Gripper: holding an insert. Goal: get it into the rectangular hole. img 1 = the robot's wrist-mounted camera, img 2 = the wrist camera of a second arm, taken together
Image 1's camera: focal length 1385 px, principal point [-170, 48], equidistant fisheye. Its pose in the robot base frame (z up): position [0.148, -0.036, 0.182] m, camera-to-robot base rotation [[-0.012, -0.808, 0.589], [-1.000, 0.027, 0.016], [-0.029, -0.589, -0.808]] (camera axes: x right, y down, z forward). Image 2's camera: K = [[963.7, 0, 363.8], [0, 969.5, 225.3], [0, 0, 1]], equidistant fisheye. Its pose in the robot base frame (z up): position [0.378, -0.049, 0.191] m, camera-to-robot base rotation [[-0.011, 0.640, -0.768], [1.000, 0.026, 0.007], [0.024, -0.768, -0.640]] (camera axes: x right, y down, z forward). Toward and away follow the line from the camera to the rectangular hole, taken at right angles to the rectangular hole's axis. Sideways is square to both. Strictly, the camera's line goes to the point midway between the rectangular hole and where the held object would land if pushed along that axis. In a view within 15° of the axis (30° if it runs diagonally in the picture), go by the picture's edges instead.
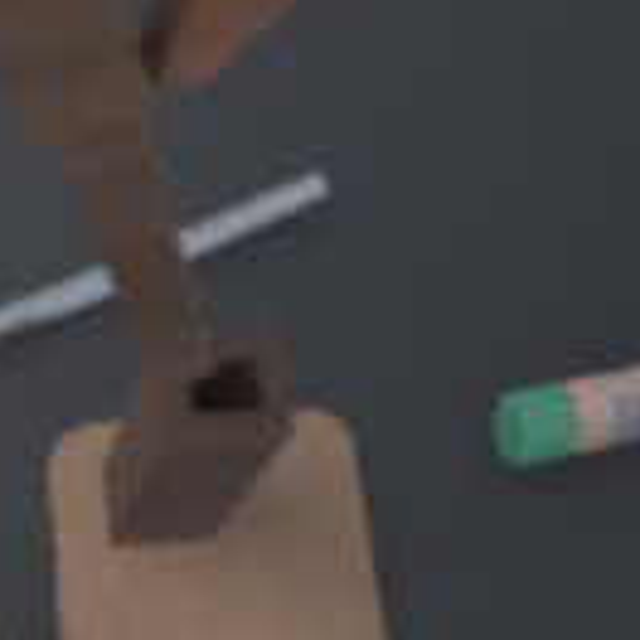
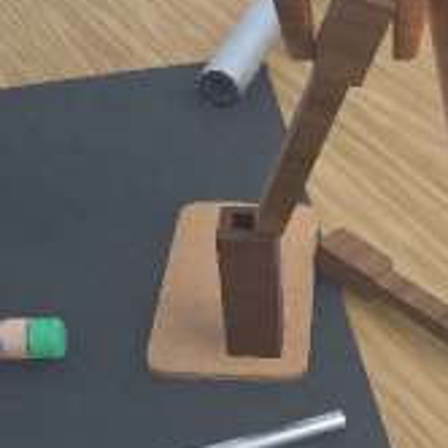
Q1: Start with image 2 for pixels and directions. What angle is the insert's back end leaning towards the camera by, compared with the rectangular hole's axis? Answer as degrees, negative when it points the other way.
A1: +9
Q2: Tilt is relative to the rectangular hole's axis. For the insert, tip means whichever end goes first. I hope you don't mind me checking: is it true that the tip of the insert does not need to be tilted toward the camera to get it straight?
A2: No
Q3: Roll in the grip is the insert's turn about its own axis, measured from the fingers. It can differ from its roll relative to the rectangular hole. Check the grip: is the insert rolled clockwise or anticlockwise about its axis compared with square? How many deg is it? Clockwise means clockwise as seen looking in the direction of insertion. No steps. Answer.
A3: 2 deg anticlockwise
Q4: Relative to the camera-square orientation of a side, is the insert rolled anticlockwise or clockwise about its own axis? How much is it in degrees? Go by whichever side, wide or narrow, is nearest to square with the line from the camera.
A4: Can't tell exactly from this view: probably between 11 deg clockwise and 22 deg anticlockwise. A closer look or another angle would help.
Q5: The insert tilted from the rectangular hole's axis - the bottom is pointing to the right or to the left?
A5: Left
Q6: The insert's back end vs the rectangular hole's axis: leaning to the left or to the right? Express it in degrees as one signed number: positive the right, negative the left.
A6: +18
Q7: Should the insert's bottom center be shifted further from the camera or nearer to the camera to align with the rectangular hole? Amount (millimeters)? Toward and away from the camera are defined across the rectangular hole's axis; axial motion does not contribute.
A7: 4 mm further
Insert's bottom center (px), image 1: [178, 359]
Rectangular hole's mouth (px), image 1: [226, 386]
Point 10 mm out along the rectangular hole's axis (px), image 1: [247, 349]
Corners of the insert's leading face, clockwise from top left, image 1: [141, 347], [206, 330], [215, 372], [150, 389]
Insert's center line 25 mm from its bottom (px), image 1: [138, 239]
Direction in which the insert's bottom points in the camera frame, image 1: [0.35, 0.63, 0.69]
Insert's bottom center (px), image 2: [268, 224]
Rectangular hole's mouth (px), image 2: [247, 221]
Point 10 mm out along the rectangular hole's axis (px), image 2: [245, 188]
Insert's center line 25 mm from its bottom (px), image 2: [300, 149]
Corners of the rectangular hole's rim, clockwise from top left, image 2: [232, 213], [265, 214], [263, 230], [229, 229]
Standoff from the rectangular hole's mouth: 2 mm
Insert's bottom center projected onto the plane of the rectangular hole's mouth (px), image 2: [268, 230]
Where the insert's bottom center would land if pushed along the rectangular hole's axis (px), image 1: [175, 365]
